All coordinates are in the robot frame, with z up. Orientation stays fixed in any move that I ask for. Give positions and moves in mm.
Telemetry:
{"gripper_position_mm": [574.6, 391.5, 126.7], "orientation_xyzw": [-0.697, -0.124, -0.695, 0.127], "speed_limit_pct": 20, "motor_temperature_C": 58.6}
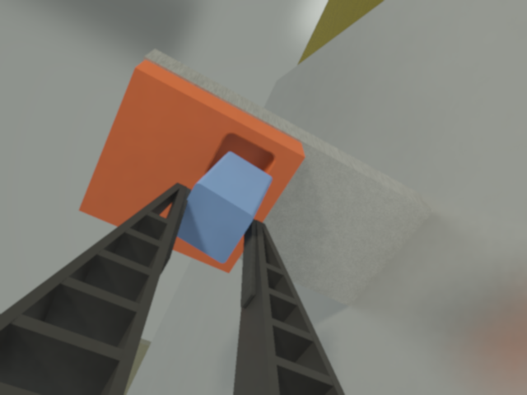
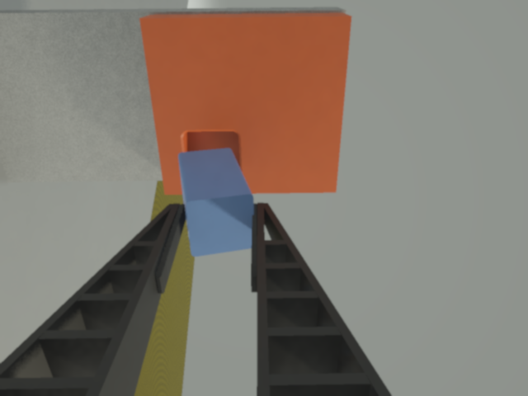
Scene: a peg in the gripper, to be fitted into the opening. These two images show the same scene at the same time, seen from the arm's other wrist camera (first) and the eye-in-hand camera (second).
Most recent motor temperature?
58.6 C
